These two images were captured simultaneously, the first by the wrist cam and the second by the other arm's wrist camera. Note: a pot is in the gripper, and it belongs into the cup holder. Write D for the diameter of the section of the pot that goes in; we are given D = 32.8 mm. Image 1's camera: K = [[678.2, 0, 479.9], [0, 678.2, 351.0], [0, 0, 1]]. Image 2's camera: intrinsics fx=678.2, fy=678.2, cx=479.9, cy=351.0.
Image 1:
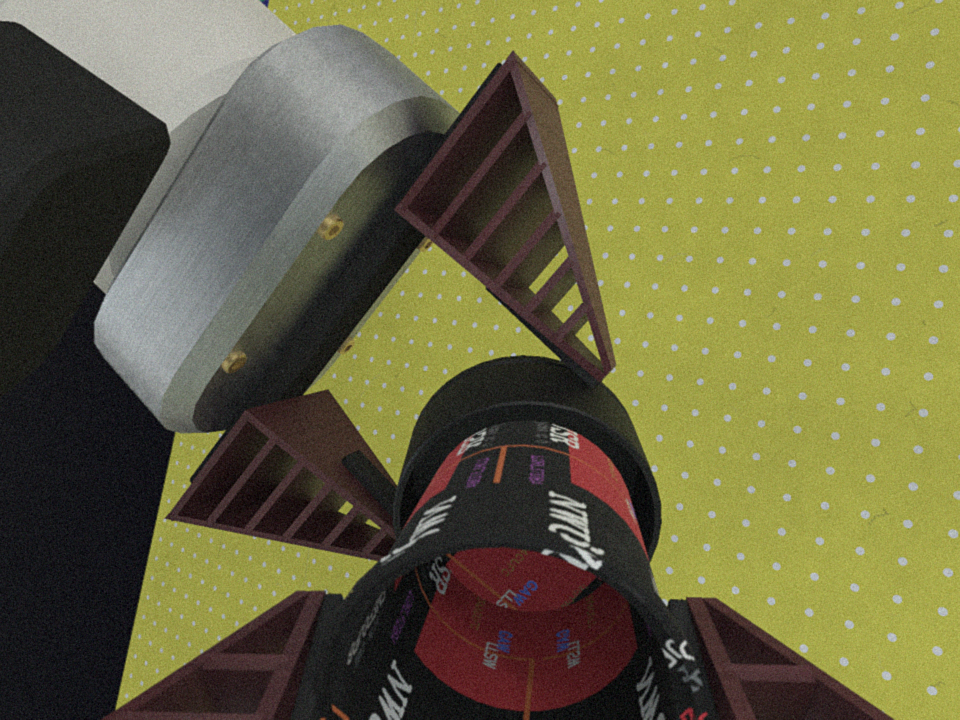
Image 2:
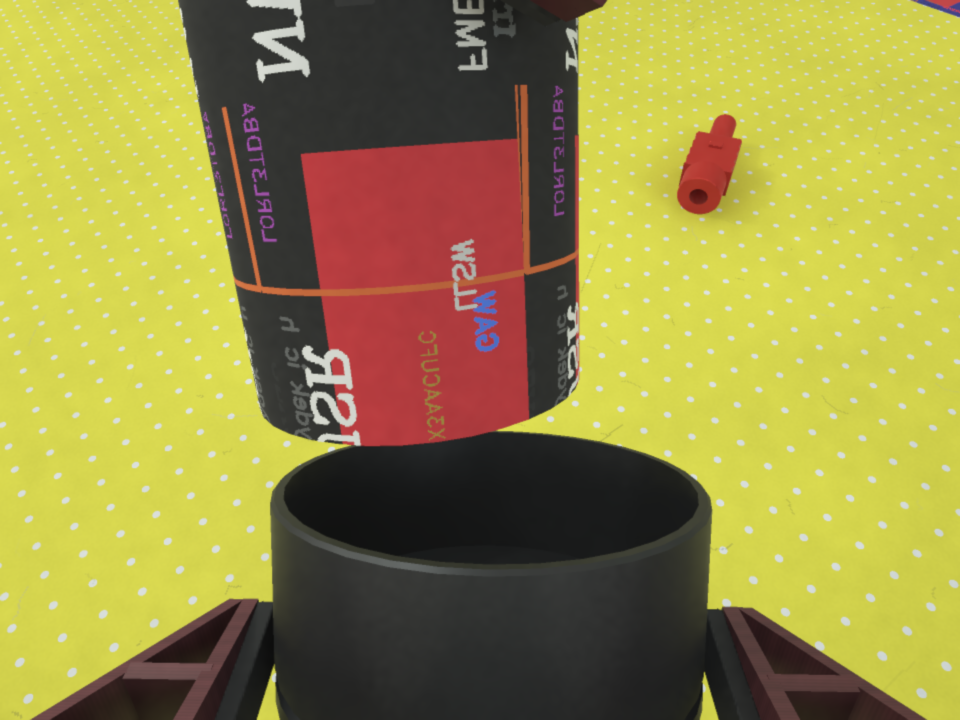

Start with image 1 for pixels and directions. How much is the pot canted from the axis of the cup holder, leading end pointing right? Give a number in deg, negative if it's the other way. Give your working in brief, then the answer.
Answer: Leading end at x=528, y=519
30 mm back along its center line: x=514, y=629
If it were straight, that would be at x=535, y=666
The difference has a component of 19.5 px left
At about 8.56 px/mm, that's 19.5 / 8.56 = 2.3 mm
Its tail end leans asin(2.3 / 30) = 4° that way, so its leading end points right
Answer: 4

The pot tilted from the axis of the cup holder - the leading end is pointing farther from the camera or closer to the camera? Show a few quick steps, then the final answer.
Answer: If it were straight, the pot would be seen about 34° from end-on
It's seen about 25° from end-on
Its tail end leans 34 - 25 = 9° closer to the camera, so its leading end points farther from the camera
Answer: Farther

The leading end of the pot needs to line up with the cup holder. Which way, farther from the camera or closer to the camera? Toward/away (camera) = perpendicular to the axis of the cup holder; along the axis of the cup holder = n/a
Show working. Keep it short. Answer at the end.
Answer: Image 1: leading end at x=528, y=519, cup holder at x=526, y=524
Image 2: leading end at x=421, y=379, cup holder at x=490, y=478
Let g be the gap along the axis, d the offset away from image 1's camera, and s the offset to the right in image 1
s ≈ 0.4 mm
In image 1 it looks -0.7 mm out along the axis: 0.57 g + 0.82 d = -0.7
In image 2 it looks 10.1 mm out along the axis: 0.95 g + 0.2 d + 0.22 s = 10.1
Solving: g = 12.6 mm, d = -9.6 mm
Answer: Farther
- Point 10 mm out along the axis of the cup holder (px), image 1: x=527, y=559
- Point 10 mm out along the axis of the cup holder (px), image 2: x=491, y=394
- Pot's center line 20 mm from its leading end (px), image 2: x=402, y=184
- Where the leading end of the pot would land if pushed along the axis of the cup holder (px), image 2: x=422, y=495
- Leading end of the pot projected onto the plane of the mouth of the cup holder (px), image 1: x=526, y=478

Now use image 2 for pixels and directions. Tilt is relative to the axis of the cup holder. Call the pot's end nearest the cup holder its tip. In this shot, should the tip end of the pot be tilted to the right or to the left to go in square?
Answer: It should be tilted to the left.

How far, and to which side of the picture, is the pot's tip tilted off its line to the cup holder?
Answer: 5° to the right
